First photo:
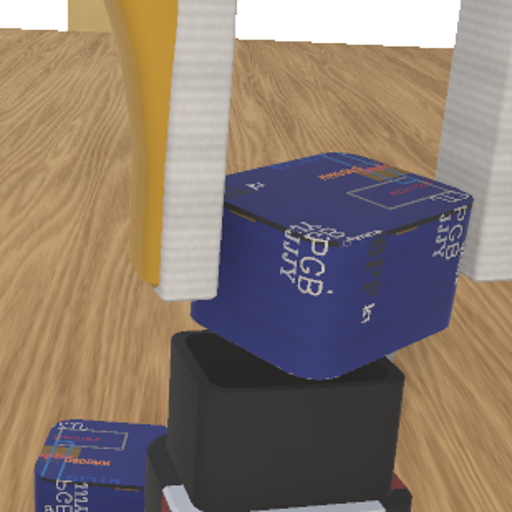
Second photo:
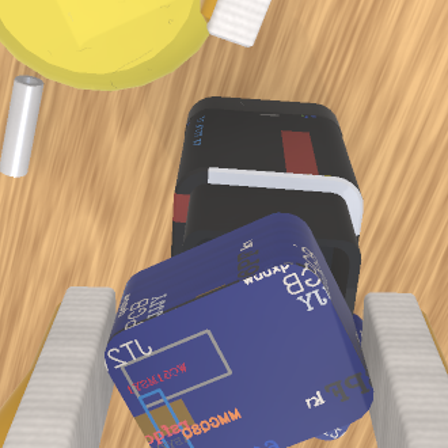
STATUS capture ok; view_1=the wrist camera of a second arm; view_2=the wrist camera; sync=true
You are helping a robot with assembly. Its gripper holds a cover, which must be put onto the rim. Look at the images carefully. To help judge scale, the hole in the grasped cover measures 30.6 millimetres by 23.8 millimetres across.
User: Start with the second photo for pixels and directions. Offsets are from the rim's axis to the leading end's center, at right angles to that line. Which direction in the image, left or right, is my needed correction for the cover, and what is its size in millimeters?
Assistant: Right, 4.9 mm
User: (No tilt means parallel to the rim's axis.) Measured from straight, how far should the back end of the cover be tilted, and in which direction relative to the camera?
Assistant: 5.9°, away from the camera
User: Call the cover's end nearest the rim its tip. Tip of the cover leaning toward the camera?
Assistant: No
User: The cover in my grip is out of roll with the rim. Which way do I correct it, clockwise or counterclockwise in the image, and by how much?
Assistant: Clockwise, by 29.7°.
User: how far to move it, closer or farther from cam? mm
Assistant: farther, 0.9 mm
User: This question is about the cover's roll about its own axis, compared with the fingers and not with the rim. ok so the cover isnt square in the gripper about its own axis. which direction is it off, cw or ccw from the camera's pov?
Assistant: ccw
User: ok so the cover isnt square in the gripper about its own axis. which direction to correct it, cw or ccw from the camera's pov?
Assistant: cw
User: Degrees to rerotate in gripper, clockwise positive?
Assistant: +25.9°
